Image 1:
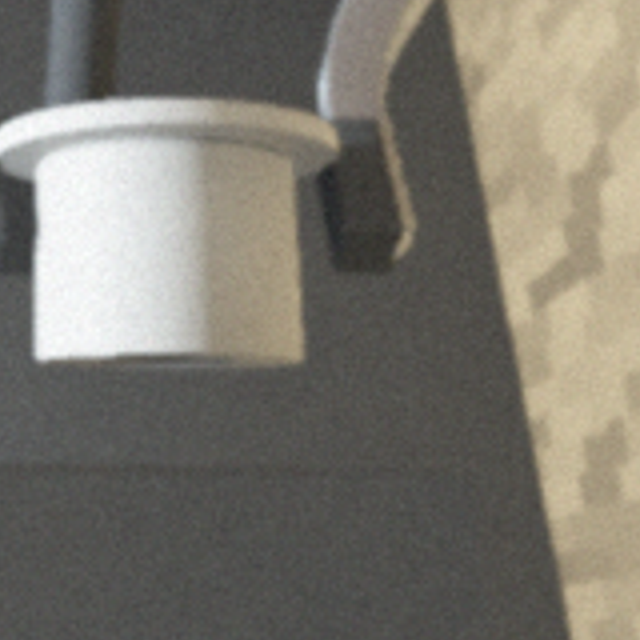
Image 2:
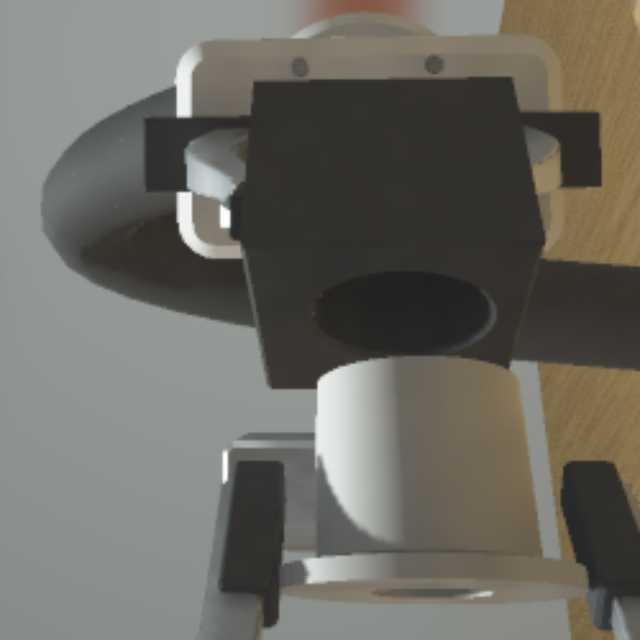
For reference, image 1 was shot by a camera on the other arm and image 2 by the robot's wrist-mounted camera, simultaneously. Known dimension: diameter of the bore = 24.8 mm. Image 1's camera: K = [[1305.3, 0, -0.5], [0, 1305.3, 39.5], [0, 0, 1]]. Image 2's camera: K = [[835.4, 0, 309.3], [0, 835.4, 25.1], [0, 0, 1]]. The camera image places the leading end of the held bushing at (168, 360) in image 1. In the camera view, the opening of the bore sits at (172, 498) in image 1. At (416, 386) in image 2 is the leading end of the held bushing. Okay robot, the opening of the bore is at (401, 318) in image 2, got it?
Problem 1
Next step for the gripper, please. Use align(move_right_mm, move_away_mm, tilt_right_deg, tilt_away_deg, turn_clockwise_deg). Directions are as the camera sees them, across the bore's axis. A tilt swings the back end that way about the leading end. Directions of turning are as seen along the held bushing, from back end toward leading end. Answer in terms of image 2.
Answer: align(-1.4, 8.6, 0, -7, 0)
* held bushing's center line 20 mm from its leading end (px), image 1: (163, 149)
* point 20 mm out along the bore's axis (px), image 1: (163, 261)
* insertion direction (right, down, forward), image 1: [-0.02, 0.91, -0.41]
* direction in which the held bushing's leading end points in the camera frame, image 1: [-0.01, 0.96, -0.29]
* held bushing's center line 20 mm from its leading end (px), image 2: (429, 584)
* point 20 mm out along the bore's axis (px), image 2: (411, 473)
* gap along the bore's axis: 12.9 mm
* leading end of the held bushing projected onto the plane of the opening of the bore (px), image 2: (409, 288)
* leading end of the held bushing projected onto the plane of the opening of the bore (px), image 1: (174, 508)

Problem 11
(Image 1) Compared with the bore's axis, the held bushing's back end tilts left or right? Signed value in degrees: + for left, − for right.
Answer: -1
